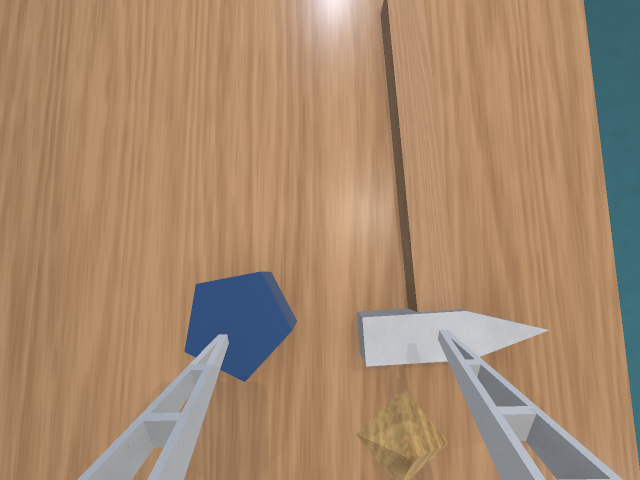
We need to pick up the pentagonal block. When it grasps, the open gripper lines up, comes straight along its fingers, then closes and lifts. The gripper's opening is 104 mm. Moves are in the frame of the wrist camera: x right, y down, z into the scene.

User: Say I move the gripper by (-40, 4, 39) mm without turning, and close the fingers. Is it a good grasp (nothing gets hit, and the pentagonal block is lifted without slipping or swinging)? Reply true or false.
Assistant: true

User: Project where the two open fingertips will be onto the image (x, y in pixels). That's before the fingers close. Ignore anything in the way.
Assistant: (183, 325) and (350, 321)

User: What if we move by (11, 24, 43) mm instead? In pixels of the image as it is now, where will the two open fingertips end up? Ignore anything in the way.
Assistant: (265, 354) and (429, 351)

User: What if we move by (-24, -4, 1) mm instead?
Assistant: (180, 330) and (390, 326)

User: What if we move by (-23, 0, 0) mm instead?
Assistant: (180, 338) and (391, 334)
